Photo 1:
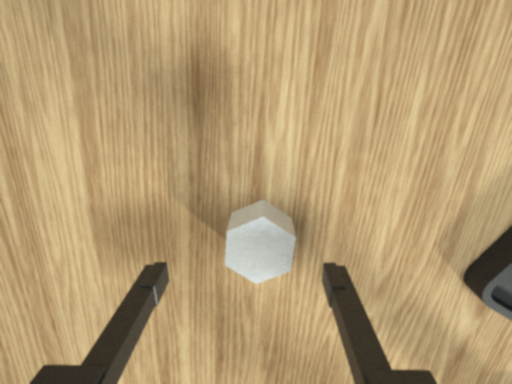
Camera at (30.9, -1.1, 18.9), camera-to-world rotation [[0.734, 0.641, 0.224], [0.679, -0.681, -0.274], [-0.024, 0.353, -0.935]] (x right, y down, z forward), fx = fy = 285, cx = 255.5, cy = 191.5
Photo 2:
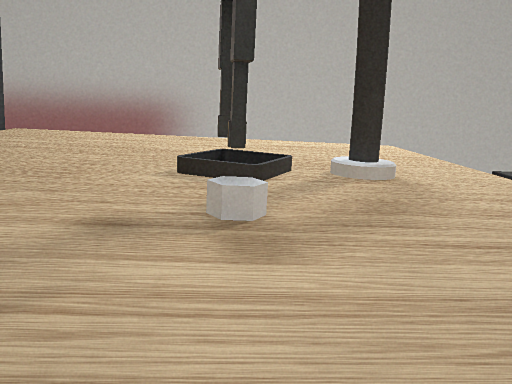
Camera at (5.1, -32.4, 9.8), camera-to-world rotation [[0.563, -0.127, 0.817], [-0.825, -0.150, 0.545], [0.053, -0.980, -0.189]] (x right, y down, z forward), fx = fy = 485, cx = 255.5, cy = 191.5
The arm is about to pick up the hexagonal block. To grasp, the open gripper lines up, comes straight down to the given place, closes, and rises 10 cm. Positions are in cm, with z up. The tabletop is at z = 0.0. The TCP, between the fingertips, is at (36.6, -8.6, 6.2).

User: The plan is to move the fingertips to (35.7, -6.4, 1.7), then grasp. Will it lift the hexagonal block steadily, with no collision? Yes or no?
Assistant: No
